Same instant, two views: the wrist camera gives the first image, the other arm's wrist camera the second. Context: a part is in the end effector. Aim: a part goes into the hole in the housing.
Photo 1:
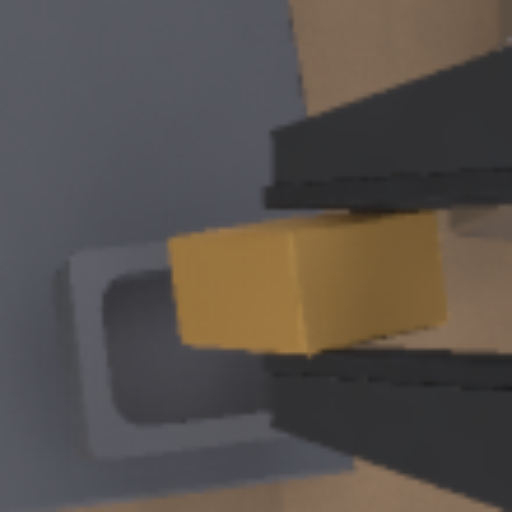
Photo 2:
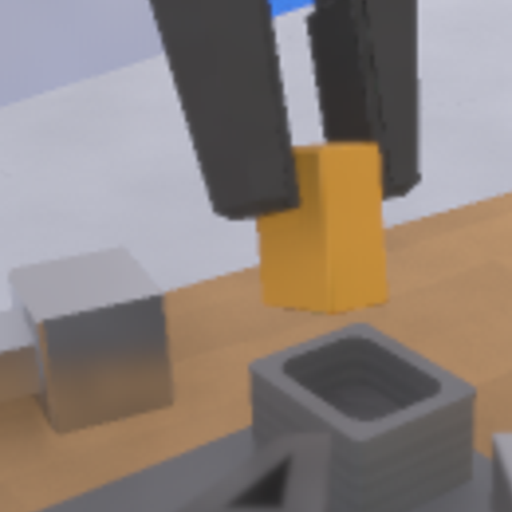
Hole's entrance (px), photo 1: [207, 341]
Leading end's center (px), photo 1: [243, 279]
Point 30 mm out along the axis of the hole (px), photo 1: [271, 319]
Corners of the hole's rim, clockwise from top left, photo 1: [97, 275], [294, 254], [313, 406], [115, 430]
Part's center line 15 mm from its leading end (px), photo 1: [316, 279]
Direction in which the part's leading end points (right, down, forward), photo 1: [-0.30, 0.00, 0.95]
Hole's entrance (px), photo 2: [360, 376]
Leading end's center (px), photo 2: [324, 304]
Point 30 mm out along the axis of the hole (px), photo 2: [358, 211]
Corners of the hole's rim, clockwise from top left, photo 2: [271, 365], [358, 332], [452, 388], [361, 427]
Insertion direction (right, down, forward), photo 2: [0.01, 0.89, 0.46]
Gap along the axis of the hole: 14.8 mm
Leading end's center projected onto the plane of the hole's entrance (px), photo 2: [326, 383]
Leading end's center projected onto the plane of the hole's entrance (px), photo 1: [214, 293]
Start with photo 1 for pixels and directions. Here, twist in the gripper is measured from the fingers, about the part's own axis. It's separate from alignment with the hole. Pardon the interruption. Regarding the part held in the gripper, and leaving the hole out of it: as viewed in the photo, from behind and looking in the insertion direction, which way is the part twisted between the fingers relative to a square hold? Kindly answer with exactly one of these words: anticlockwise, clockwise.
anticlockwise
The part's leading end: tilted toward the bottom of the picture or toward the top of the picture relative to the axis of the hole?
Up
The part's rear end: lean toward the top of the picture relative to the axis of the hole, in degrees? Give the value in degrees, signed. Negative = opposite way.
-6.3
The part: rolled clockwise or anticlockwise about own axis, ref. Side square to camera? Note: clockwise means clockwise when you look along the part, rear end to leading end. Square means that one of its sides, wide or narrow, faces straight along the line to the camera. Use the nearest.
Anticlockwise
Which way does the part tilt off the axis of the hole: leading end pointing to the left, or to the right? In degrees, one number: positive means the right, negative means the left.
-16.5
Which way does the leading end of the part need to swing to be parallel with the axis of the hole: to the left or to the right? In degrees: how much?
16.5 degrees right
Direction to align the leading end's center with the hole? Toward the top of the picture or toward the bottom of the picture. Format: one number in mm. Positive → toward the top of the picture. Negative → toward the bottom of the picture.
-5.9
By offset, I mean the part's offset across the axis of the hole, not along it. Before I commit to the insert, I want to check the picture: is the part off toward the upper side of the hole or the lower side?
It's off toward the upper side in the picture.
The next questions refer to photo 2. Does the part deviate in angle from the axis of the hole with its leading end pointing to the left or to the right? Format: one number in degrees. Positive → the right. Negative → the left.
2.8
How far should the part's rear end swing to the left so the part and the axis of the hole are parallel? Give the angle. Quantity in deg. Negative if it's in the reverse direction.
-2.8
